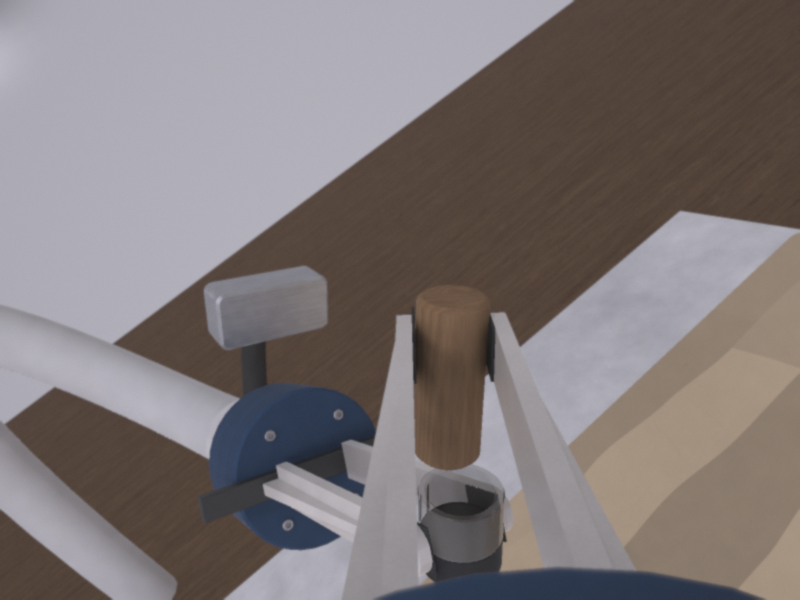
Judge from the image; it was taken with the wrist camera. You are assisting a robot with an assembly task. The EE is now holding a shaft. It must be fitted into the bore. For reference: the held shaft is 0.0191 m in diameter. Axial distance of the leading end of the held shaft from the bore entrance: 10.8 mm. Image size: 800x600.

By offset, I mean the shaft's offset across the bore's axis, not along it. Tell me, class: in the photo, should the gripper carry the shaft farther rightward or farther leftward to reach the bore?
It should carry it farther rightward.

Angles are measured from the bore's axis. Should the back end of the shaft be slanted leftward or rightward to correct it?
It should be slanted leftward.

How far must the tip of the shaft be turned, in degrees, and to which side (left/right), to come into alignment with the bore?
2 degrees, right

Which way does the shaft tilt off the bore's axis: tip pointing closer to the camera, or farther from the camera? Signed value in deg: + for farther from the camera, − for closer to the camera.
-1

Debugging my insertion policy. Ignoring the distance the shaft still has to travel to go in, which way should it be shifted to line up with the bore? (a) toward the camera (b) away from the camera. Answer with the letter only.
a

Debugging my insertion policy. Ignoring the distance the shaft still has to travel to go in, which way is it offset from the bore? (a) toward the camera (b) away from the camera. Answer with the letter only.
b

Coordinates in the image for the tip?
x=446, y=452

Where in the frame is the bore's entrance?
x=460, y=489

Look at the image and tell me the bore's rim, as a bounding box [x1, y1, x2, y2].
[426, 467, 495, 514]

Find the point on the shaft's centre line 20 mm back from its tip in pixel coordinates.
x=449, y=391

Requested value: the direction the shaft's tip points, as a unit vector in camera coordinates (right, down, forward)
[-0.01, 0.93, 0.37]

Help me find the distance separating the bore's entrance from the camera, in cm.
18.2 cm

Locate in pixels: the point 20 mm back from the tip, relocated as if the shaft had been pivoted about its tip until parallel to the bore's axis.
x=446, y=392

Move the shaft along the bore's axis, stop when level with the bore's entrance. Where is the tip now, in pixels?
x=446, y=482
